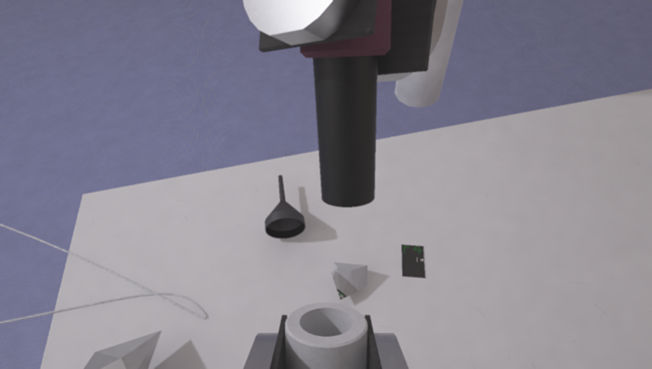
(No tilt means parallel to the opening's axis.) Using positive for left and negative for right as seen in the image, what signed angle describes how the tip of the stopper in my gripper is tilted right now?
-2.3°
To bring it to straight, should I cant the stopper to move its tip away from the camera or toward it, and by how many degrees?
Tip toward the camera, 10.0°
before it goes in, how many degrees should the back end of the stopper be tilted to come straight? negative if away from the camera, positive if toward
-10.0°
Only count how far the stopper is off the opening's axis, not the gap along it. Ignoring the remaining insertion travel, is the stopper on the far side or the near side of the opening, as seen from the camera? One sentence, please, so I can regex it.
It is on the near side.
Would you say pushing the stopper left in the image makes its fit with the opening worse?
No
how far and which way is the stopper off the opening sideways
4.3 mm right
